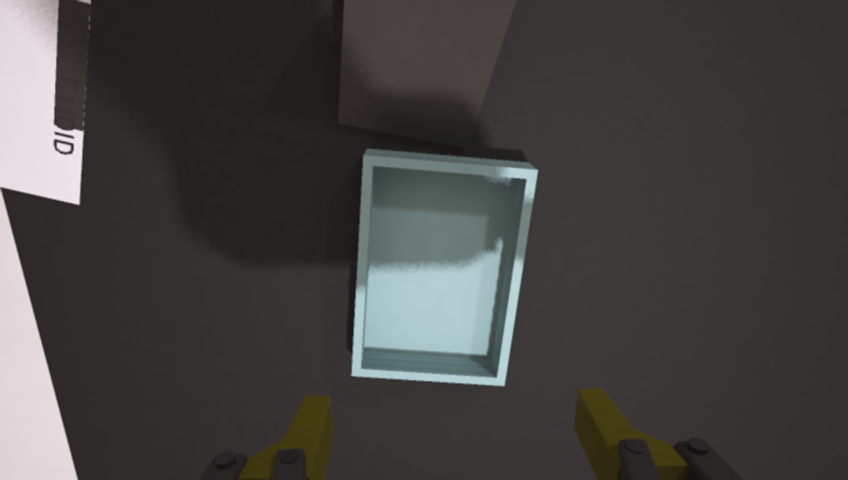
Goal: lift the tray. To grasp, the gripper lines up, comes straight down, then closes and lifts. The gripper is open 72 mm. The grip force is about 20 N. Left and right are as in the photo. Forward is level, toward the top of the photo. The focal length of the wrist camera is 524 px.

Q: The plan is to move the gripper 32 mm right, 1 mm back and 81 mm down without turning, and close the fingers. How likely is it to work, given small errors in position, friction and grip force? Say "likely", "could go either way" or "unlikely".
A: could go either way

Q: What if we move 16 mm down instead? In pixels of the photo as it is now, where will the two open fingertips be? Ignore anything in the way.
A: (339, 385) and (561, 379)

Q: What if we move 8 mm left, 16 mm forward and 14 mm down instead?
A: (311, 343) and (542, 337)

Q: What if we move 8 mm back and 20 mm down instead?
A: (342, 399) and (555, 393)

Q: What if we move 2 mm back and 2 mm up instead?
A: (331, 424) and (576, 417)

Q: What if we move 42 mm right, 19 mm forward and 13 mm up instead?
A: (483, 384) and (756, 377)

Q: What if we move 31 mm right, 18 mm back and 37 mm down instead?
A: (431, 394) and (622, 389)

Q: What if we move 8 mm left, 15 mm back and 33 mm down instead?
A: (324, 395) and (522, 389)

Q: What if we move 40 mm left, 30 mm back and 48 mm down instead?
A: (251, 406) and (432, 401)
